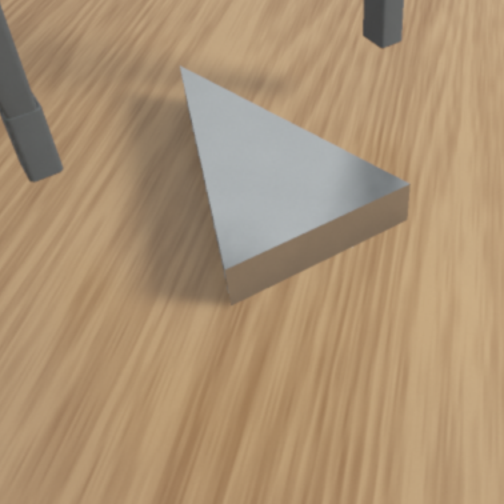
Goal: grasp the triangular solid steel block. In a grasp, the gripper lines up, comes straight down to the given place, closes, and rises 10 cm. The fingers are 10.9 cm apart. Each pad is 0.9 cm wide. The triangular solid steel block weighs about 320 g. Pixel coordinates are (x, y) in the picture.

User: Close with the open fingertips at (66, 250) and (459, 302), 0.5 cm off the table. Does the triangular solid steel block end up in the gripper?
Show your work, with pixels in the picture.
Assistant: Way in: clear.
The fingers overlap it by 0.9 cm from their tips.
They meet a corner or a slope.
That's too steep for friction to hold.
Answer: No.
